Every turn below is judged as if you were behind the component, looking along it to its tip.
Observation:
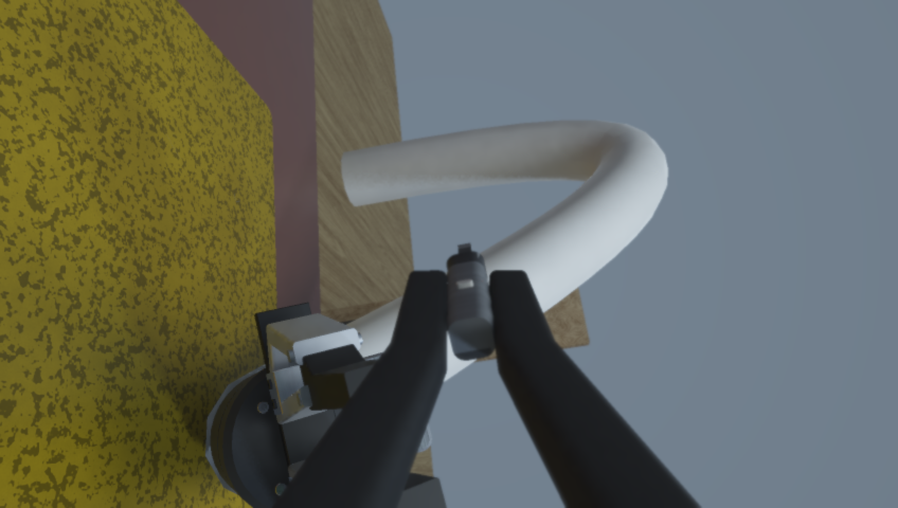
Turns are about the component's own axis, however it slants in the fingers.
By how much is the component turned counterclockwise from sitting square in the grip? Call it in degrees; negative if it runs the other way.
12
